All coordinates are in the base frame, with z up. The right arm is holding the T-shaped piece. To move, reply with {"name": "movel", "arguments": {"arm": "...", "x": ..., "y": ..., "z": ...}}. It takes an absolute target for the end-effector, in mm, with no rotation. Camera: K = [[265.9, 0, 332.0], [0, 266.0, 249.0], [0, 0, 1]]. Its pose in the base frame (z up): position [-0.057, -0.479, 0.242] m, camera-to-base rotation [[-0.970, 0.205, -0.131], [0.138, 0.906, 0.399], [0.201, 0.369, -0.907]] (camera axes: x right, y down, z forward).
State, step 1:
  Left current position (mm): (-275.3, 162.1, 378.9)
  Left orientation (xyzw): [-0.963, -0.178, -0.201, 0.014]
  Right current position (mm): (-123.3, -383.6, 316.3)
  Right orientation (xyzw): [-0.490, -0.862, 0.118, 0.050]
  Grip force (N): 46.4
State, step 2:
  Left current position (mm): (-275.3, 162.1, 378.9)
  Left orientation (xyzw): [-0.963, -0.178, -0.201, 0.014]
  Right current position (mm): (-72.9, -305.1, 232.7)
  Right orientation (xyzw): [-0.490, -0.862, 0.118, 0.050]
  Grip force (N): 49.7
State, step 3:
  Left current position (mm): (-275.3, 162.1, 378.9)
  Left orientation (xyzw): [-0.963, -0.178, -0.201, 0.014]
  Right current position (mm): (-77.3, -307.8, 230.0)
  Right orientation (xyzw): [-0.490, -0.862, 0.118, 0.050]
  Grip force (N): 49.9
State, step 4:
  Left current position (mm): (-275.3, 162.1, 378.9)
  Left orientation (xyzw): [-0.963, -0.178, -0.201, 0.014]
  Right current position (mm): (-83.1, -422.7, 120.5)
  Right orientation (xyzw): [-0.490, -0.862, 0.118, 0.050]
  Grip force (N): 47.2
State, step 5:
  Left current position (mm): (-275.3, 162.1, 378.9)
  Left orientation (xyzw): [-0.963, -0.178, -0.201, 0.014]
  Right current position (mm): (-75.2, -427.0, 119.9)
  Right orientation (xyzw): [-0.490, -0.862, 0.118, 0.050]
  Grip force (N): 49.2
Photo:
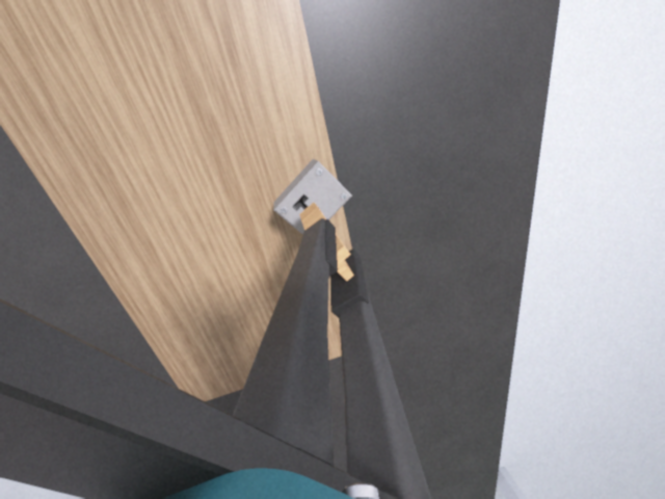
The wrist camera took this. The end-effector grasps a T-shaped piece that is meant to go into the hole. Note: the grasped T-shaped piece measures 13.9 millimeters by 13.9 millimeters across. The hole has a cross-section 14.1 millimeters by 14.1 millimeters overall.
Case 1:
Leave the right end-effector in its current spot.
{"name": "movel", "arguments": {"arm": "right", "x": -75.2, "y": -427.0, "z": 119.9}}
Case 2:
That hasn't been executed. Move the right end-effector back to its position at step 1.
{"name": "movel", "arguments": {"arm": "right", "x": -123.3, "y": -383.6, "z": 316.3}}
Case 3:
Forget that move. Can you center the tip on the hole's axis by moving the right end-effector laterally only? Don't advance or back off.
{"name": "movel", "arguments": {"arm": "right", "x": -71.5, "y": -429.8, "z": 119.9}}
